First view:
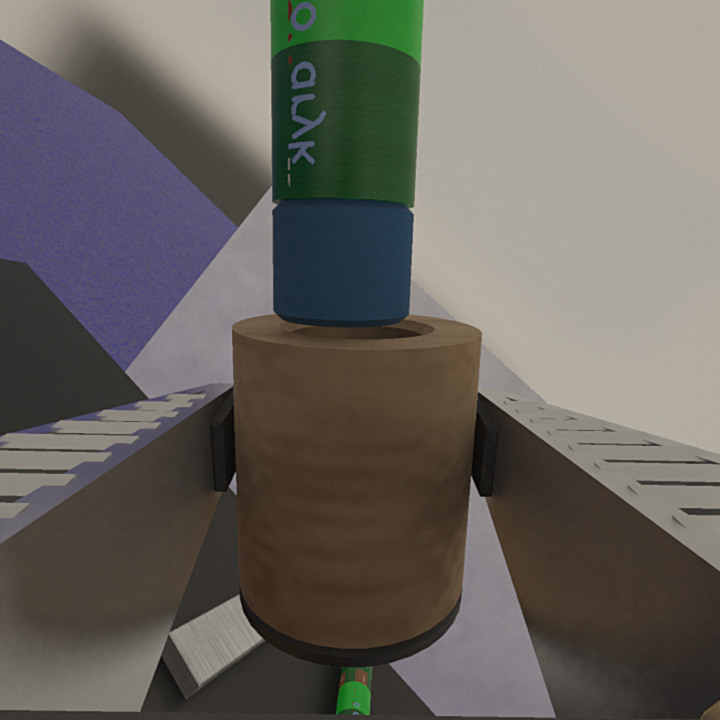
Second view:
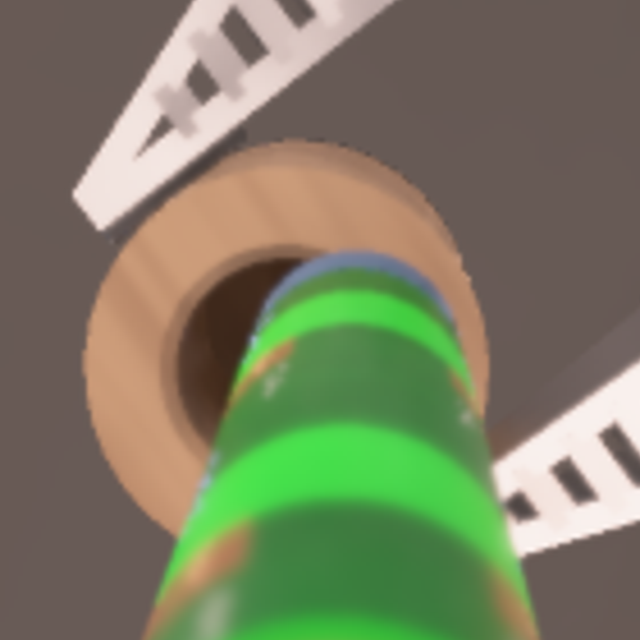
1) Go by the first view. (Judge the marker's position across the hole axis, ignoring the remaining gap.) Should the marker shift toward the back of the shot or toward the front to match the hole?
Toward the back

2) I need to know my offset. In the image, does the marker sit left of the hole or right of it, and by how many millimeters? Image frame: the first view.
Left of it, 2 mm
